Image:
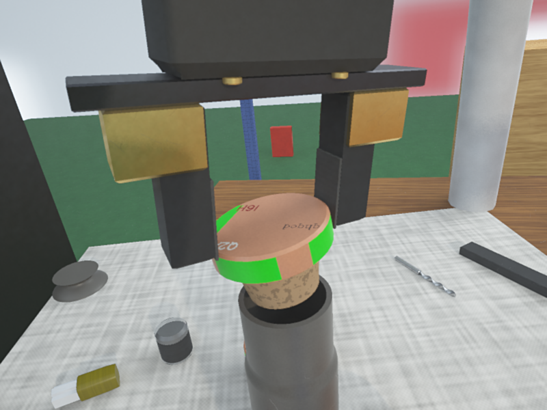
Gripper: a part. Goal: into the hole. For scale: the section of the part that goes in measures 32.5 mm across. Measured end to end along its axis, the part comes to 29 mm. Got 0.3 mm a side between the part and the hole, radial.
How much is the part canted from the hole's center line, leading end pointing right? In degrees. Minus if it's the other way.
+8.3
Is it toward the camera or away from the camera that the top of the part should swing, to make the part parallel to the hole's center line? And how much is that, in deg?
Away, 0.3°
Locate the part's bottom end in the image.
(283,283)
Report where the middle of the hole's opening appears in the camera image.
(284,294)
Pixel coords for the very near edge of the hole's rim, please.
(287,323)
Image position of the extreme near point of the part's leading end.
(286,307)
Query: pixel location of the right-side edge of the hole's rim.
(326,290)
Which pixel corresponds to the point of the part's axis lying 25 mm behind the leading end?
(268,229)
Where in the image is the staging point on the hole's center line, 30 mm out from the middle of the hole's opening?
(278,228)
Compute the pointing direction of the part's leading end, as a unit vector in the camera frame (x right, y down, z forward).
[0.23, 0.88, 0.43]
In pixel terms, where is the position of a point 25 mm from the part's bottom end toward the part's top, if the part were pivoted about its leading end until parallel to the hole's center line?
(278,227)
